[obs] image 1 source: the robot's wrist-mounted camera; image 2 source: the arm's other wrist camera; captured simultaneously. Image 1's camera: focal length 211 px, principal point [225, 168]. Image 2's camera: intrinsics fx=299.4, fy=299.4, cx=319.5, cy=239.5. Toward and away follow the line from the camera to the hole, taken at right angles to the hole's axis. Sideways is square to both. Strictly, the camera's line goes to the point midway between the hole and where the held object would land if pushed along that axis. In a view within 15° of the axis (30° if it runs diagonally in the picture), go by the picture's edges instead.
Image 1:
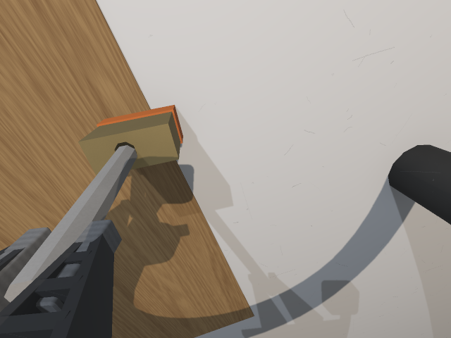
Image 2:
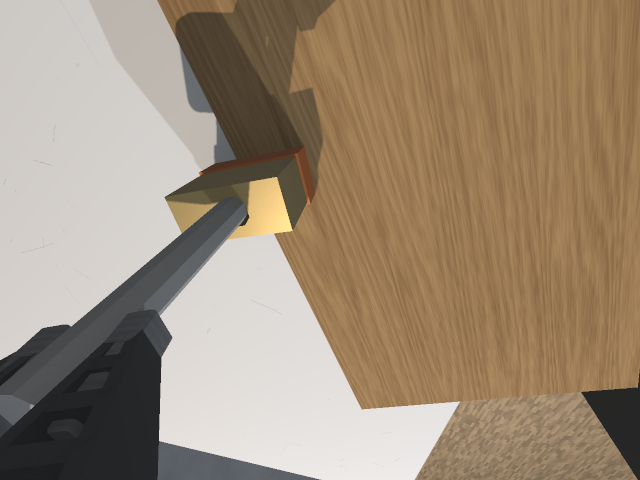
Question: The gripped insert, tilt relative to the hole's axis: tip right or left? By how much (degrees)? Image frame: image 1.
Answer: 0°
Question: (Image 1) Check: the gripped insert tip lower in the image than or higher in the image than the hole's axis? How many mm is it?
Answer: 2.1 mm lower
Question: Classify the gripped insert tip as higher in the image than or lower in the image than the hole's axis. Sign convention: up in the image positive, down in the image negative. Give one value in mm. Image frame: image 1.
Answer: -2.1
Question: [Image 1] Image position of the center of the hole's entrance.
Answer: [125, 151]
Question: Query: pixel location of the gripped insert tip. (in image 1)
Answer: [126, 154]
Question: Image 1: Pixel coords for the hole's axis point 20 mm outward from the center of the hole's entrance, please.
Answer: [116, 164]
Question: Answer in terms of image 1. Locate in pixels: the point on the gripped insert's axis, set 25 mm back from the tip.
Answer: [115, 172]
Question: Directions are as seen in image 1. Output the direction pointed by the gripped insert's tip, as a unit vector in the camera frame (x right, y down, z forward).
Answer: [-0.16, -0.45, 0.88]
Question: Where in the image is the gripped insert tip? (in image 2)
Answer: [233, 209]
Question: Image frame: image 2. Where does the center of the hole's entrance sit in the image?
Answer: [235, 213]
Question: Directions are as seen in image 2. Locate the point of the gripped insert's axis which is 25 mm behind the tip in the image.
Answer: [207, 235]
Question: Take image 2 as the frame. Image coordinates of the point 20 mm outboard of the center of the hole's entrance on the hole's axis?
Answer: [215, 234]
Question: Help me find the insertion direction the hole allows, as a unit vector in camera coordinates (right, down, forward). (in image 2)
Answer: [0.15, -0.48, 0.86]
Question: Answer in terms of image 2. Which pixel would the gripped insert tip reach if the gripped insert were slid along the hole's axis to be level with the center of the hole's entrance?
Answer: [233, 209]
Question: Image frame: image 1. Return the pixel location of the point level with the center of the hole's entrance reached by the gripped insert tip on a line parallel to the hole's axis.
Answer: [126, 154]
